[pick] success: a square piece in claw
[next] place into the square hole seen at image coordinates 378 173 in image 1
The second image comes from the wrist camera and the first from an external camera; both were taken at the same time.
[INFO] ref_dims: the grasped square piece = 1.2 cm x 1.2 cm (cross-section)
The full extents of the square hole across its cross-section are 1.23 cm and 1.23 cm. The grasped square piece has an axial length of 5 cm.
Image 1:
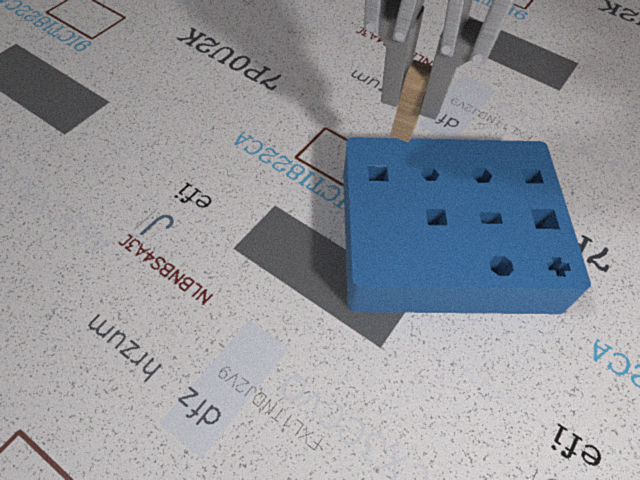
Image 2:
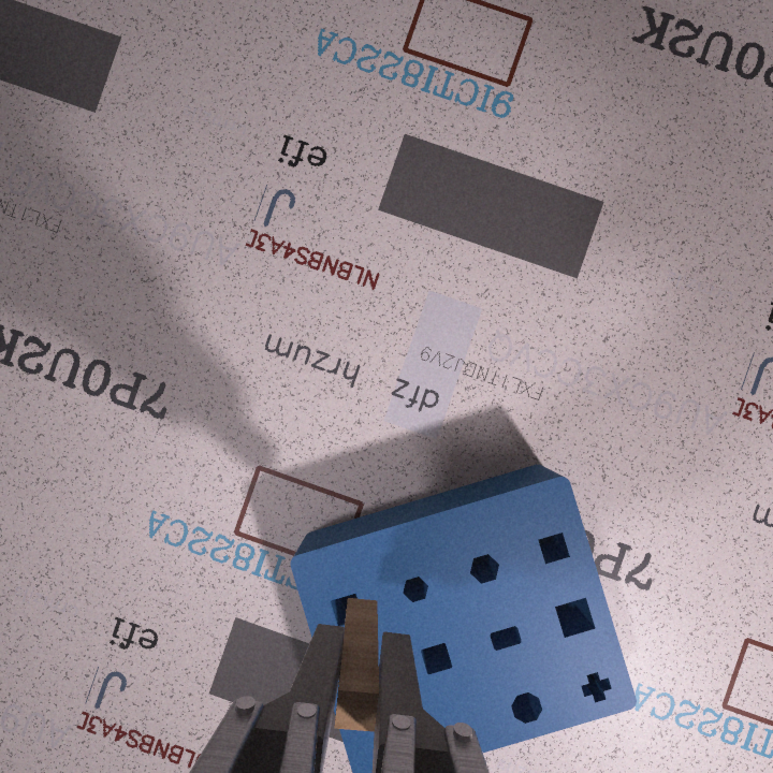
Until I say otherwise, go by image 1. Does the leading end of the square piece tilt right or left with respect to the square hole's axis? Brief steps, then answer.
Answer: Leading end at (402, 131)
50 mm back along its center line: (420, 70)
If it were straight, that would be at (418, 64)
The difference has a component of 3.6 px right
At about 1.92 px/mm, that's 3.6 / 1.92 = 1.9 mm
Its back end leans asin(1.9 / 50) = 2° that way, so its leading end points left
=> Left
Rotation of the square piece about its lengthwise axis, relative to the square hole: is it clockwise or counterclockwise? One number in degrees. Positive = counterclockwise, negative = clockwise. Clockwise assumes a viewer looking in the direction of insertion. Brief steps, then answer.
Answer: Across its leading end, its midline runs from (393, 128) to (411, 135)
Matched to the square hole, that would run from (392, 131) to (412, 132)
So it's rolled about 23° clockwise
=> -23
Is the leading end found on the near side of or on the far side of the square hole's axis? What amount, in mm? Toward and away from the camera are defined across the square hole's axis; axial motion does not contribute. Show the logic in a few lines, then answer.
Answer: Image 1: leading end at (402, 131), square hole at (378, 173)
Image 2: leading end at (360, 613), square hole at (346, 610)
Let g be the gap along the axis, d the offset away from image 1's camera, and s the offset to the right in image 1
s ≈ 9.3 mm
In image 1 it looks 27.2 mm out along the axis: 0.65 g + 0.76 d - 0.02 s = 27.2
In image 2 it looks 0.1 mm out along the axis: 0.44 g - 0.87 d - 0.23 s = 0.1
Solving: g = 28.4 mm, d = 11.8 mm
=> 11.8 mm to the far side
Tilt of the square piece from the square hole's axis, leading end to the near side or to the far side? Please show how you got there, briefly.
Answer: If it were straight, the square piece would be seen about 45° from end-on
It's seen about 40° from end-on
Its back end leans 45 - 40 = 5° to the near side, so its leading end points to the far side
=> Far side
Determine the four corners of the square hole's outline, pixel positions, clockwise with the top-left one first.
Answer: (368, 165), (387, 166), (388, 180), (369, 180)
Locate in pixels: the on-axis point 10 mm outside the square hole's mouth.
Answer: (380, 163)
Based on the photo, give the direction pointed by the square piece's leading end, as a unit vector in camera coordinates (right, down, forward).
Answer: [-0.05, 0.46, 0.89]
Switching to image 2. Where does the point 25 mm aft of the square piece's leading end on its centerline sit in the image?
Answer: (359, 654)
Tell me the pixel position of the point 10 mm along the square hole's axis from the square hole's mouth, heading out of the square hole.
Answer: (344, 620)
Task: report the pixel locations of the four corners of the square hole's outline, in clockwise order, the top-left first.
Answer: (330, 601), (355, 593), (363, 618), (337, 626)
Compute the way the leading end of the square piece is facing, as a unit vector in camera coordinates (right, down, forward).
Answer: [-0.03, -0.08, 1.00]
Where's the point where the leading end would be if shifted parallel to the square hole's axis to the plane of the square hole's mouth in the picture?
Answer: (365, 583)
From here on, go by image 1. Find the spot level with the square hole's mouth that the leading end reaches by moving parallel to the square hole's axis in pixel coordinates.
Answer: (395, 162)
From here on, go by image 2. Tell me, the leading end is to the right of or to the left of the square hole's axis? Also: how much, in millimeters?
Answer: 6.3 mm right
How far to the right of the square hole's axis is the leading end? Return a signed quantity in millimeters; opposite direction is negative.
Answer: 6.3
